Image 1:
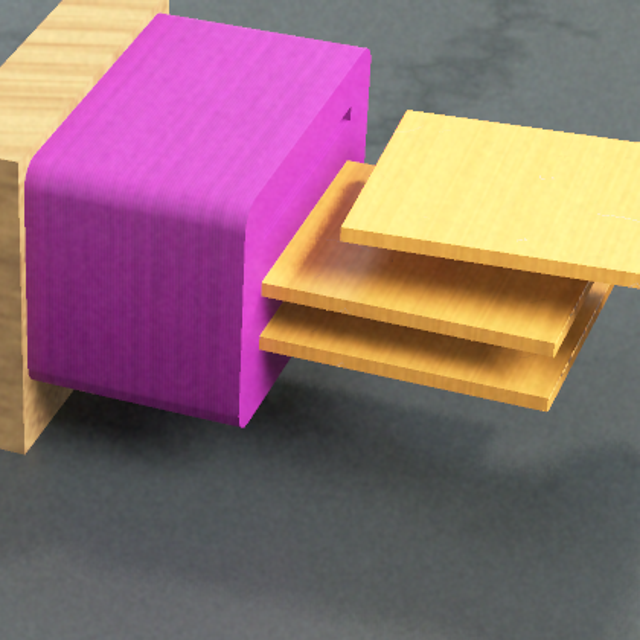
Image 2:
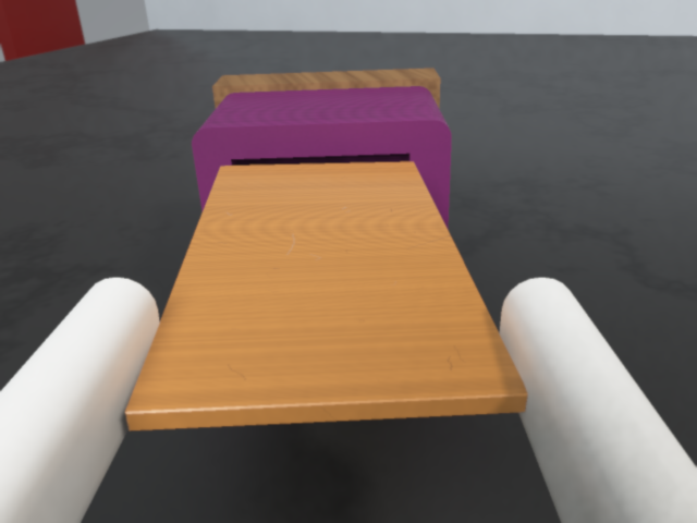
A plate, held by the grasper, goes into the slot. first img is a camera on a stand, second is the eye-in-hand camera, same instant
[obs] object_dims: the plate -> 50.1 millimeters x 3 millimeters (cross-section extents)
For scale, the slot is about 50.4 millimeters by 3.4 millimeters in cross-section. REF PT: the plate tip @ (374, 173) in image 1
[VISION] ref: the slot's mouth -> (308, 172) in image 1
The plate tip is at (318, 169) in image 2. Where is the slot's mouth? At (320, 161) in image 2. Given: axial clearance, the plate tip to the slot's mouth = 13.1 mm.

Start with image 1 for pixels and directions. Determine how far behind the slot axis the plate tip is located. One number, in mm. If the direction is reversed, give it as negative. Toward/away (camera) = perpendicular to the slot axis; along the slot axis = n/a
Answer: -1

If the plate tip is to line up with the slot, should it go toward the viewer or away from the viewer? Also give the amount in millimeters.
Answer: 1 mm away

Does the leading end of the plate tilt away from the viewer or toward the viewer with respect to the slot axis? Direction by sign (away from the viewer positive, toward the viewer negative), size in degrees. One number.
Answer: -3.2

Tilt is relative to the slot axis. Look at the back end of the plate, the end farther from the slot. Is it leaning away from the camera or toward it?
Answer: Away

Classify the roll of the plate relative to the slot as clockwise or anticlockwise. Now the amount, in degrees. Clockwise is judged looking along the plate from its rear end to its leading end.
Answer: 2.0° clockwise

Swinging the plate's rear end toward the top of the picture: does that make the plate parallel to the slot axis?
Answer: no

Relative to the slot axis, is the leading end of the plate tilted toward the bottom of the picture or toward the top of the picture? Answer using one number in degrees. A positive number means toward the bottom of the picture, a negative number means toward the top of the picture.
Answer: 2.1
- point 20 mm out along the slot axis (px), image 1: (407, 190)
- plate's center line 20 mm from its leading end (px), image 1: (477, 188)
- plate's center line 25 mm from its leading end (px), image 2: (320, 204)
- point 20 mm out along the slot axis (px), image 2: (317, 187)
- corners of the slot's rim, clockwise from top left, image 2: (230, 159), (410, 153), (410, 164), (232, 170)
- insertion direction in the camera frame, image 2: [0.00, -0.46, 0.89]
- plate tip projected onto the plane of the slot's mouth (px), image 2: (320, 153)
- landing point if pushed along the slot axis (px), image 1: (309, 161)
